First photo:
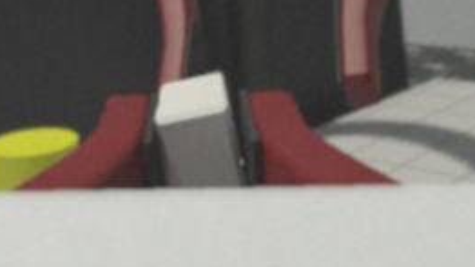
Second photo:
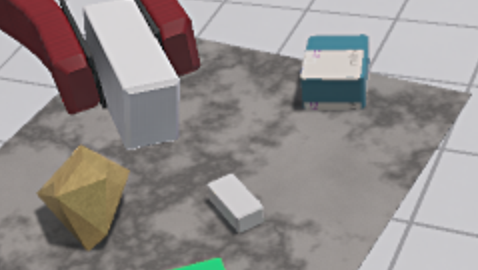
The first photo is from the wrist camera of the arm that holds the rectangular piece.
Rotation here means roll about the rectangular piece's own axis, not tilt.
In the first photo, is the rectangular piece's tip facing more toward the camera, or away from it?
Away
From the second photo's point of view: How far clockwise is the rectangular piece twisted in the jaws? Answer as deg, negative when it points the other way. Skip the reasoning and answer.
10
